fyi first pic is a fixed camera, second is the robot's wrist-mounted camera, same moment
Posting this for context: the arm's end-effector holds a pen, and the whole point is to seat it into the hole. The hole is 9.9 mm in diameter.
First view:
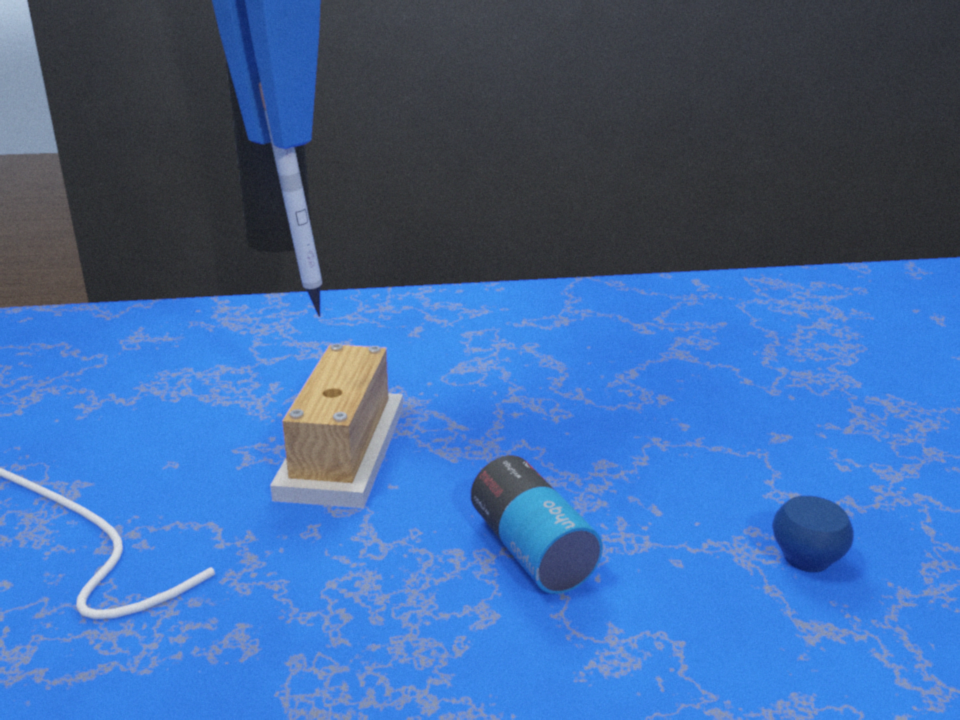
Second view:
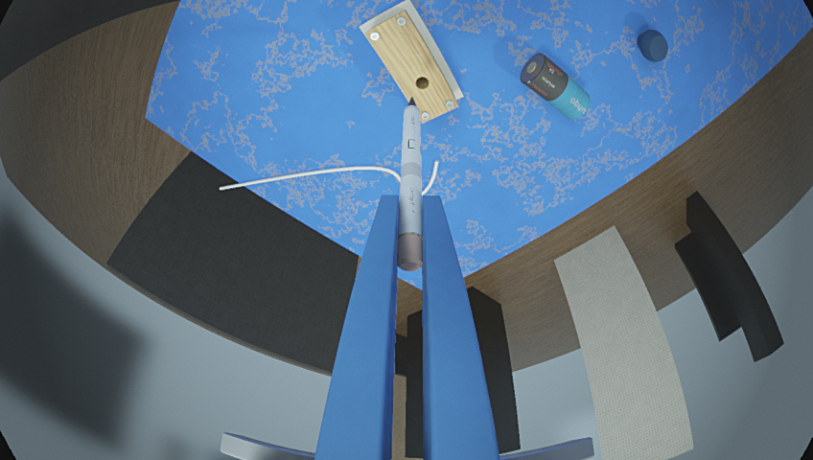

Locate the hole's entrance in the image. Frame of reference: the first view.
[332, 392]
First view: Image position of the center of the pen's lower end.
[319, 316]
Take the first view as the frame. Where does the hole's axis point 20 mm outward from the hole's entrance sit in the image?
[329, 356]
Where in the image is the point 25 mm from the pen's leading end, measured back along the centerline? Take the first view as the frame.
[309, 271]
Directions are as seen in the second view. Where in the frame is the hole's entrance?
[422, 83]
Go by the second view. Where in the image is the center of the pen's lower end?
[412, 97]
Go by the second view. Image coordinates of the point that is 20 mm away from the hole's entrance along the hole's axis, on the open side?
[423, 91]
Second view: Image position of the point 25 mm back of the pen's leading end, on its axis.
[411, 118]
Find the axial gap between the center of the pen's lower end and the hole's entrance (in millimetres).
38.6
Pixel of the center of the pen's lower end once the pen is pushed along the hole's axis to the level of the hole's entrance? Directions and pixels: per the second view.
[412, 80]
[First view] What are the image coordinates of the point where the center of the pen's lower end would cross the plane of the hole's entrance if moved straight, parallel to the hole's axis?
[325, 386]
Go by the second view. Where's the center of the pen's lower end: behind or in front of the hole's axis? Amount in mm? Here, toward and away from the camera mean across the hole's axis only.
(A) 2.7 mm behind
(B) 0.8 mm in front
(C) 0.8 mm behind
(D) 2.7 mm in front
D
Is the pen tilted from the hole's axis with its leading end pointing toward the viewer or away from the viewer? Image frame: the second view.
toward
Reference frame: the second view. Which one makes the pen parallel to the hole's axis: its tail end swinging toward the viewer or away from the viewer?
toward
